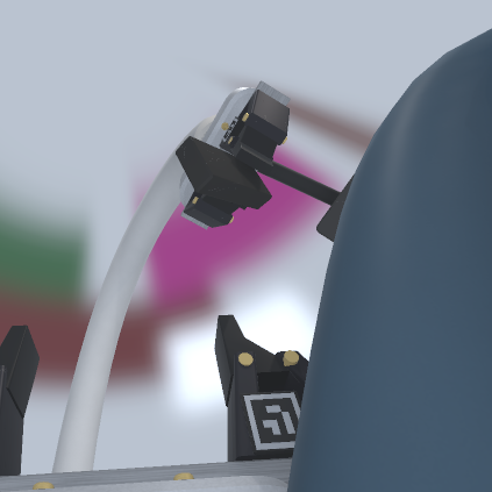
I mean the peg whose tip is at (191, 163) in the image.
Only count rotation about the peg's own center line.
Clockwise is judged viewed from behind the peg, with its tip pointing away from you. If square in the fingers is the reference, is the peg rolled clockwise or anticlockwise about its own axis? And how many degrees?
18° anticlockwise

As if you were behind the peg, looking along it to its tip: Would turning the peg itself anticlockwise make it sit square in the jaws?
No

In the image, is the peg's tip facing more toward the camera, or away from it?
Toward

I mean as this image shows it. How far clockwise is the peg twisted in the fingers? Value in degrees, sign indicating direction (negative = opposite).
18

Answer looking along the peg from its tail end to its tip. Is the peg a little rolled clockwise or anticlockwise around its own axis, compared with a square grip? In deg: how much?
18° anticlockwise
